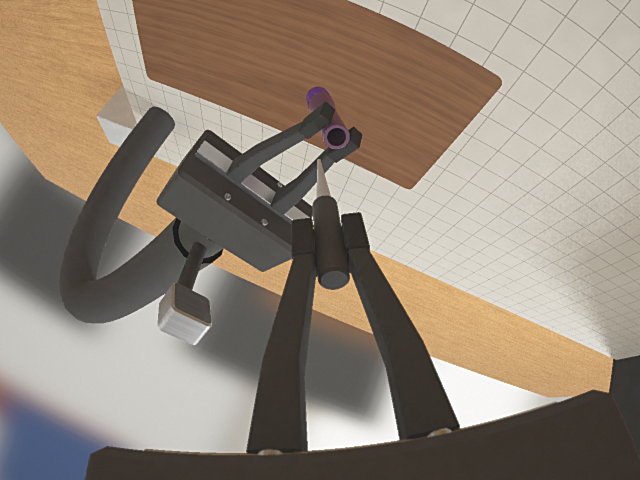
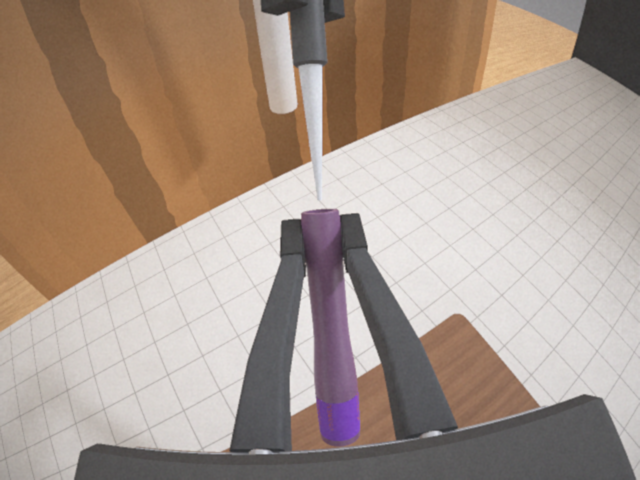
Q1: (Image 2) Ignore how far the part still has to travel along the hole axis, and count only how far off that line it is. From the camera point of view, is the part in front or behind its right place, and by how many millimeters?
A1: In front, 16 mm

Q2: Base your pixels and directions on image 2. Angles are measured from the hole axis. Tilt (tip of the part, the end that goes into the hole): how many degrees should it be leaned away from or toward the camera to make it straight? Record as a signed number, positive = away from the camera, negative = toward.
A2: -5°
